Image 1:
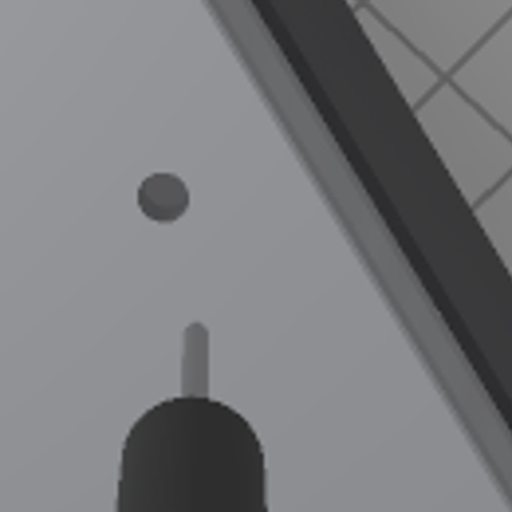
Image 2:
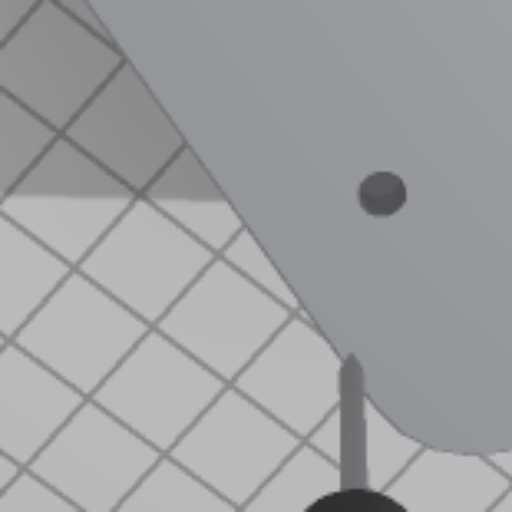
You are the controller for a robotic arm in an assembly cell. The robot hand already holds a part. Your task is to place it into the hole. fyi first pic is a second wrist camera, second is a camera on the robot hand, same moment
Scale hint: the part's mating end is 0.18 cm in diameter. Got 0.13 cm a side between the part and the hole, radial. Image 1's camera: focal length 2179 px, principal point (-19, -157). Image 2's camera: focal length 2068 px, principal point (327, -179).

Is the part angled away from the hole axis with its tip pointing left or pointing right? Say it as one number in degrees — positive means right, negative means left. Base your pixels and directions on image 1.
-4
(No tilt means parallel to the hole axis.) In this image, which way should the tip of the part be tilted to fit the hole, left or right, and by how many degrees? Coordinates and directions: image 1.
Right, 4 degrees
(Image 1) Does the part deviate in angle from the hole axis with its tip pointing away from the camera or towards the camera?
Away
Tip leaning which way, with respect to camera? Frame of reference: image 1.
Away from the camera.
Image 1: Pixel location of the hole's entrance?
(163, 197)
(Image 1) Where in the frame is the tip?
(196, 322)
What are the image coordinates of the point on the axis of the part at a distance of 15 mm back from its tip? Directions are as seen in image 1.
(194, 402)
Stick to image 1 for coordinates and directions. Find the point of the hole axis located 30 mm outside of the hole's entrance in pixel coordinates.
(121, 321)
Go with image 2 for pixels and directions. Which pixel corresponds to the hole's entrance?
(382, 194)
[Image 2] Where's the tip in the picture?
(351, 353)
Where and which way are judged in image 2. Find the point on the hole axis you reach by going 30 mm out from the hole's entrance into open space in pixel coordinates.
(422, 360)
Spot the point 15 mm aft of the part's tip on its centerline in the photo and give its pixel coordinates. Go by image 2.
(353, 464)
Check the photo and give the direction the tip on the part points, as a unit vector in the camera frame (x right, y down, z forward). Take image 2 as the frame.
[0.00, -0.25, 0.97]
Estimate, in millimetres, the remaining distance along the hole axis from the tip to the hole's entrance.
29 mm
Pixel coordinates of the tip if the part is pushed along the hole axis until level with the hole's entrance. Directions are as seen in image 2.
(323, 195)
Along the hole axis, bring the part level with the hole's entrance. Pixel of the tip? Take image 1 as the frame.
(225, 202)
